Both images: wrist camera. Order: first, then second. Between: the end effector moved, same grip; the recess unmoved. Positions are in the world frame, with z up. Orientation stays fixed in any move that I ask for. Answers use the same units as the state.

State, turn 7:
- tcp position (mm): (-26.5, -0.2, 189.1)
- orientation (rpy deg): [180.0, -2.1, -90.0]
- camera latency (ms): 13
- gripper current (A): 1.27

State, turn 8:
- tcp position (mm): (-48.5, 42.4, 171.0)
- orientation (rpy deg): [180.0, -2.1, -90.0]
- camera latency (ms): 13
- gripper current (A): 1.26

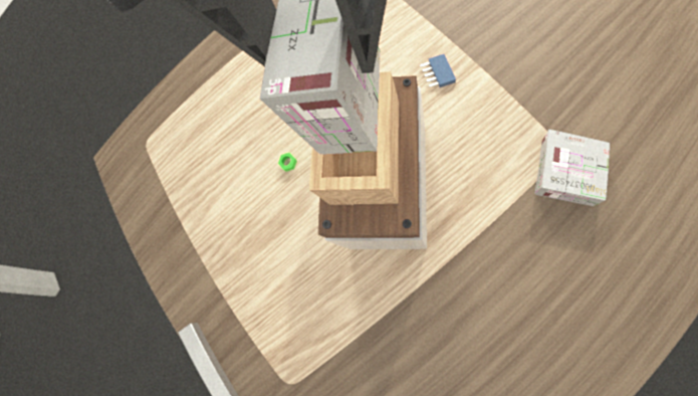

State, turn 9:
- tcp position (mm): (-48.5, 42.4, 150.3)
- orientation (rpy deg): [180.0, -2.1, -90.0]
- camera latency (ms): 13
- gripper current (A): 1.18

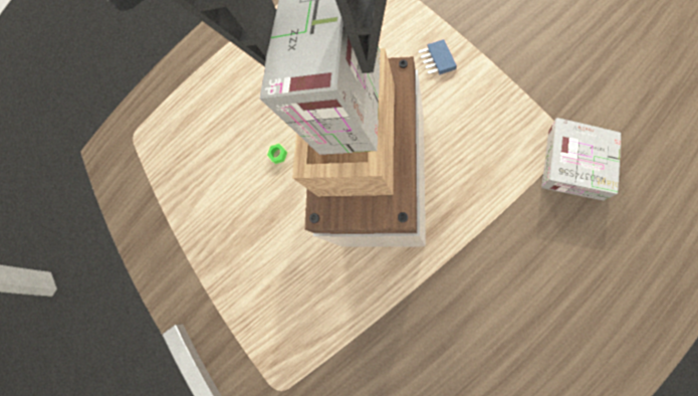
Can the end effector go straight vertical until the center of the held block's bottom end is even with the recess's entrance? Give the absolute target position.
(-48.5, 42.4, 140.4)

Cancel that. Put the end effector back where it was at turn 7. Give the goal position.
(-26.5, -0.2, 189.1)

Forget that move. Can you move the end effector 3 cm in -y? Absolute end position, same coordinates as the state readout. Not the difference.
(-48.5, 12.4, 150.3)

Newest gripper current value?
1.18 A
